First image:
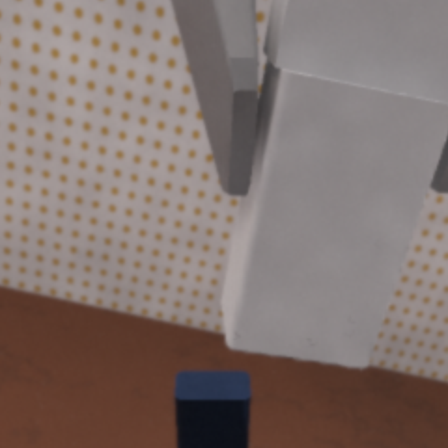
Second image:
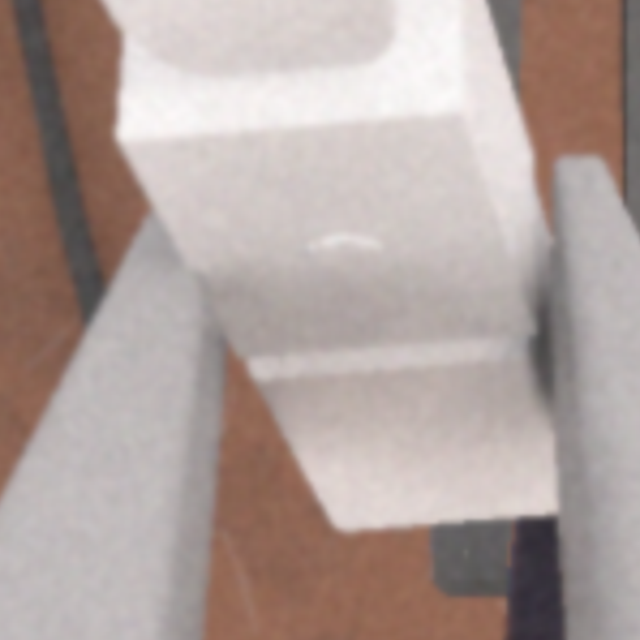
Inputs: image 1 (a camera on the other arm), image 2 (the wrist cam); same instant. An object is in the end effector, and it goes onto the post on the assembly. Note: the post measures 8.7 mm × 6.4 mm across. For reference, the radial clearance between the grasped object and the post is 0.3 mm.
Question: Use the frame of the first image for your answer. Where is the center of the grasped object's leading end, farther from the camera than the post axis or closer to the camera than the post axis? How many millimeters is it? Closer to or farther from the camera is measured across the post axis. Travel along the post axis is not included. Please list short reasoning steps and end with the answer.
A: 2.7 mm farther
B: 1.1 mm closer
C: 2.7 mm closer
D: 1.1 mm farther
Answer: The first image: leading end at [291, 334], post at [212, 384]
The second image: leading end at [455, 419], post at [592, 425]
Let g be the gap along the axis, d the offset away from the first image's camera, and s the offset to the right in the first image
s ≈ 8.7 mm
In the first image it looks 5.6 mm out along the axis: 0.86 g + 0.51 d - 0.03 s = 5.6
In the second image it looks -0.8 mm out along the axis: 0.41 g - 0.91 d - 0.05 s = -0.8
Solving: g = 5.2 mm, d = 2.7 mm
=> A

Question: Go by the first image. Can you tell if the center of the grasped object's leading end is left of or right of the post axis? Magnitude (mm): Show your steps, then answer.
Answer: Leading end at [291, 334], post at [212, 384]
Gap along the axis ≈ 5.3 mm
Pushed straight on, it lands at [287, 375]
Its miss has a component of 74.4 px right
Scale that way ≈ 8.55 px/mm
Offset = 74.4 / 8.55 = 8.7 mm
=> right, 8.7 mm

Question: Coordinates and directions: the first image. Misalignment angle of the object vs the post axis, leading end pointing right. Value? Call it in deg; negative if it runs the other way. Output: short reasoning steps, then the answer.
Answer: Leading end at [291, 334]
20 mm back along its center line: [342, 137]
If it were straight, that would be at [307, 136]
The difference has a component of 35.8 px right
At about 10.67 px/mm, that's 35.8 / 10.67 = 3.4 mm
Its tail end leans asin(3.4 / 20) = 10° that way, so its leading end points left
=> -10

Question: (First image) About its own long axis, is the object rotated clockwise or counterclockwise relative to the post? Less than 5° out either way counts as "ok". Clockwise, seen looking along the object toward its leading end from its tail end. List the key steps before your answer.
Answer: Across its leading end, its midline runs from [223, 324] to [356, 344]
Matched to the post, that would run from [223, 322] to [357, 345]
So it's rolled about 2° counterclockwise
=> ok

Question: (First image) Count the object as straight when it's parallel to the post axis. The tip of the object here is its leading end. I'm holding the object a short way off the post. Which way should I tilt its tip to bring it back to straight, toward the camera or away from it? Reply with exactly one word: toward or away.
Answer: away
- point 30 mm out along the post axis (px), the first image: [212, 82]
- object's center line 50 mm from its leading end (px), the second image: [300, 46]
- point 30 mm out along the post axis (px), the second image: [621, 203]
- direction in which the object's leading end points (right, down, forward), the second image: [0.10, 0.58, 0.81]
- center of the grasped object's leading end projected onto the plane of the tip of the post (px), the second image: [454, 453]
